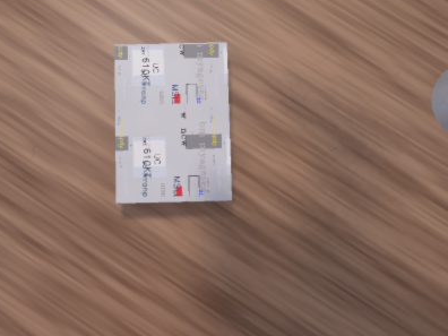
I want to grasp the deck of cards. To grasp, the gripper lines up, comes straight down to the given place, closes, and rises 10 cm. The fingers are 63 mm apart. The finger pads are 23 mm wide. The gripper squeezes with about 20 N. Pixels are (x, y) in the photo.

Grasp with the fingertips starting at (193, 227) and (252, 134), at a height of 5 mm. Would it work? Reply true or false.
false
